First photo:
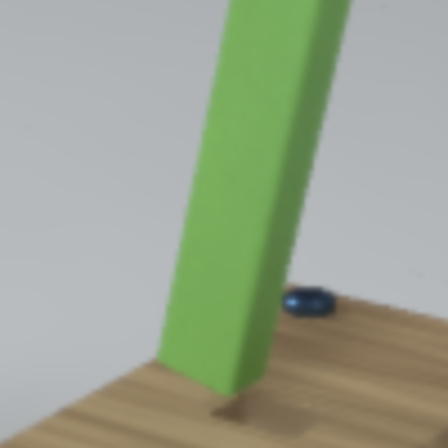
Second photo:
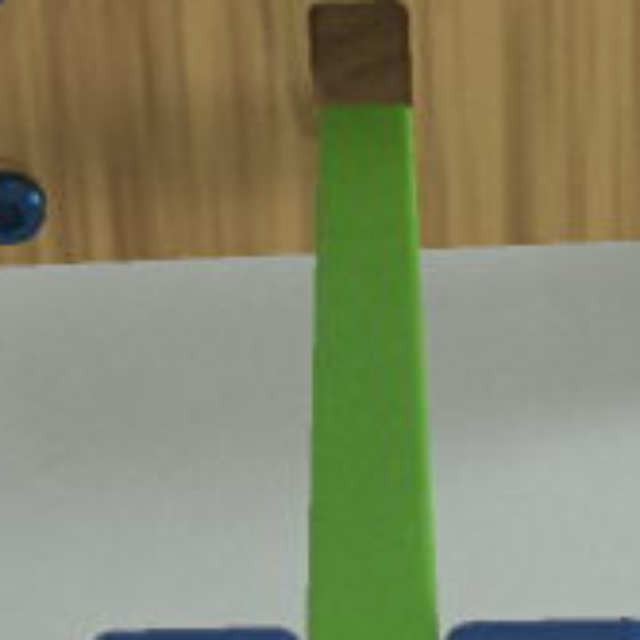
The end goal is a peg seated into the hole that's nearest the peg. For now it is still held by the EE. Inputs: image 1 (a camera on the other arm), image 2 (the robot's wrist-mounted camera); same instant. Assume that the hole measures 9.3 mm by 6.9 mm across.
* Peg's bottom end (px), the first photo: (209,369)
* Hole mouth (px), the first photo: (269,414)
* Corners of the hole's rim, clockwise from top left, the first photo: (206,414), (246,390), (333,413), (293,439)
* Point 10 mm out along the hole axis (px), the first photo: (272,313)
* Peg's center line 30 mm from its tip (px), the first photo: (273,76)
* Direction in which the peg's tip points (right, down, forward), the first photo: [-0.10, 0.86, 0.49]
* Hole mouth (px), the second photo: (359,60)
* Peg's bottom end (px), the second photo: (366,162)
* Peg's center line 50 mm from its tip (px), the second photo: (371,520)
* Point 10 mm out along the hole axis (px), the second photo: (359,142)
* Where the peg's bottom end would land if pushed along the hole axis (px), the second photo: (366,138)
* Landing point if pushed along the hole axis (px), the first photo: (208,398)
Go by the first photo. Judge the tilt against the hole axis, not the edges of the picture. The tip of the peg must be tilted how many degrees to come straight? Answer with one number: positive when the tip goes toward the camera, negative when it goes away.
+7°
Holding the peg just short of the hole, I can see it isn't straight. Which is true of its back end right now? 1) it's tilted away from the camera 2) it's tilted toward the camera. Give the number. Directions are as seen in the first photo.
2
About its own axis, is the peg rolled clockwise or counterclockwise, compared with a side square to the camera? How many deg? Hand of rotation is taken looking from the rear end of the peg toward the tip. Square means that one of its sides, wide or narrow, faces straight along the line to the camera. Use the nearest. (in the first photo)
Clockwise, 29 deg
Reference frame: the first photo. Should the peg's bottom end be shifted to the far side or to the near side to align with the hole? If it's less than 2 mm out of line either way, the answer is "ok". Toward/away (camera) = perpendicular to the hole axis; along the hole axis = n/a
Near side
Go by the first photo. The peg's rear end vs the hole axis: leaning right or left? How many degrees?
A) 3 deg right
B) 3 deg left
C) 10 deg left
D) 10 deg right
D
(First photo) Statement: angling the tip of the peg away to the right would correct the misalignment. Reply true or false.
true
